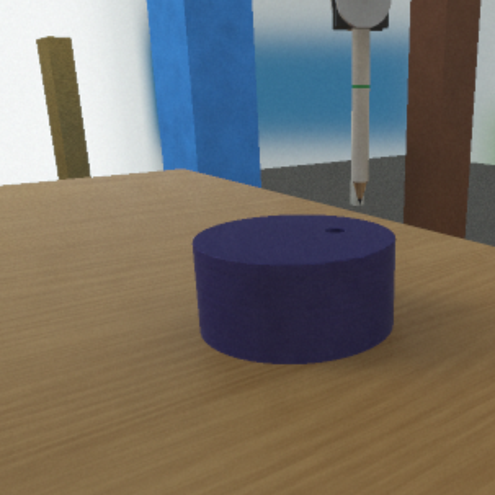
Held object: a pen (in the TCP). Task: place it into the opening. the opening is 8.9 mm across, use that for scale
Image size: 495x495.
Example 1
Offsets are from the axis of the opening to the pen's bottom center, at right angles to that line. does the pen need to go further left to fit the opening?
yes
